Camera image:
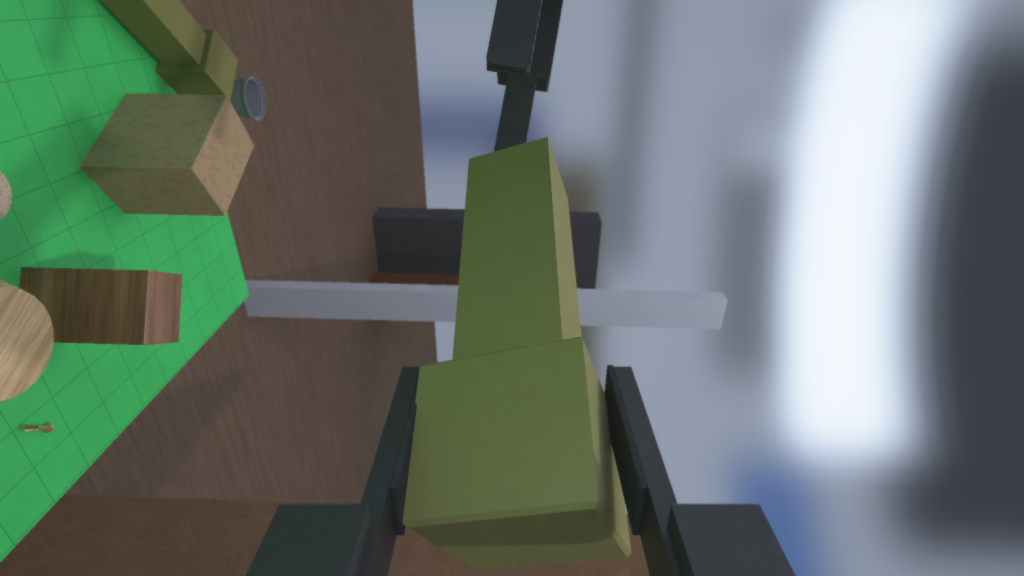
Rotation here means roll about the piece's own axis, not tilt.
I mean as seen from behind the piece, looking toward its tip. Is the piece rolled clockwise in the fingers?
no
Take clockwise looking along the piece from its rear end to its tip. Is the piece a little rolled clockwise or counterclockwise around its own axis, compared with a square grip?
counterclockwise
